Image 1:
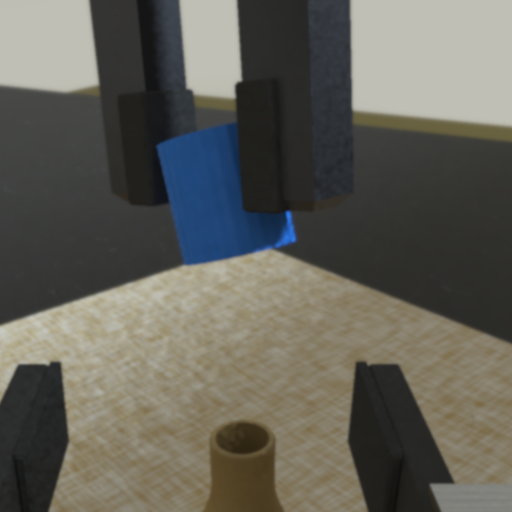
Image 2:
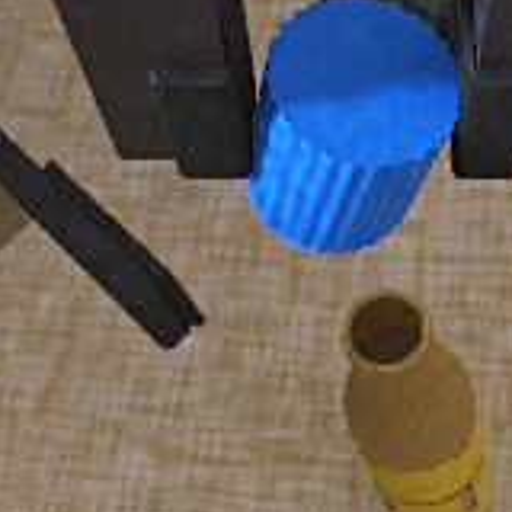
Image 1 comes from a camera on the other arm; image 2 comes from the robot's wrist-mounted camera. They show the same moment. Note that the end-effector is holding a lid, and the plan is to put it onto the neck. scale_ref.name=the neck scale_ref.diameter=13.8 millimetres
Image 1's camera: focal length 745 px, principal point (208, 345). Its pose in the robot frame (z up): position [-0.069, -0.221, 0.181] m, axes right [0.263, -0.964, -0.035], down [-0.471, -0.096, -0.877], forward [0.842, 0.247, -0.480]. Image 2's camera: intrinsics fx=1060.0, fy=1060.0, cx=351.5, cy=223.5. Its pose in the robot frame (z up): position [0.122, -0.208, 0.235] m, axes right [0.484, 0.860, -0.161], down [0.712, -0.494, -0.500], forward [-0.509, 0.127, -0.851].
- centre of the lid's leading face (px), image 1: (239, 252)
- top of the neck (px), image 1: (242, 437)
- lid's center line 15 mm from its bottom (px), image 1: (221, 168)
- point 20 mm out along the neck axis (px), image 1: (240, 354)
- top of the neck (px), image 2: (385, 329)
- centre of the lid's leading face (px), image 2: (328, 175)
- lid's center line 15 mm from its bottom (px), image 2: (353, 110)
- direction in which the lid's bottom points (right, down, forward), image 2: [-0.19, 0.42, 0.89]
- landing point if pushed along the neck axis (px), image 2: (378, 323)
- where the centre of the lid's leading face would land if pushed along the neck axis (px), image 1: (242, 442)

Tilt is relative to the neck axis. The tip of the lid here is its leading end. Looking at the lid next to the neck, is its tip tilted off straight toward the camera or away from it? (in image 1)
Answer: Its tip is tilted off toward the camera.

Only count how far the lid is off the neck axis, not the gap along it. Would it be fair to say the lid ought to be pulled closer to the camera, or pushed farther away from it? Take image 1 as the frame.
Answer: pushed

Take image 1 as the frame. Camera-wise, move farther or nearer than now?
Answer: Farther

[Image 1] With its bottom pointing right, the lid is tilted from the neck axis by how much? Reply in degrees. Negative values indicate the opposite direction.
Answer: 11

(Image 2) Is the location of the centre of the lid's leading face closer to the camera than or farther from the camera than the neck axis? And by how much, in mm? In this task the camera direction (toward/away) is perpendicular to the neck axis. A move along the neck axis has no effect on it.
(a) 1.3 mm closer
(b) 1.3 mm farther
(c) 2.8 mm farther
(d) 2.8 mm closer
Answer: b

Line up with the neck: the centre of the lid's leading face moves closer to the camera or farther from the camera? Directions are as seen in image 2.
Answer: closer
